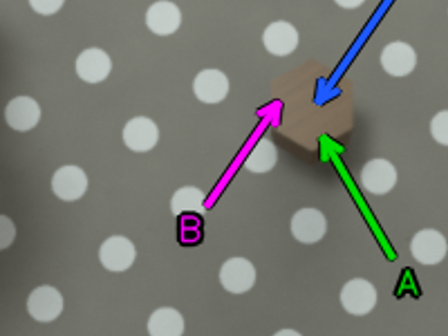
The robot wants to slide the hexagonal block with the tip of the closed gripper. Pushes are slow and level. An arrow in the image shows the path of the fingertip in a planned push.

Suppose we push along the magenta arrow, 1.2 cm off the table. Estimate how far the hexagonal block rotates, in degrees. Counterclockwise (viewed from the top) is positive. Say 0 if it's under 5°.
-43
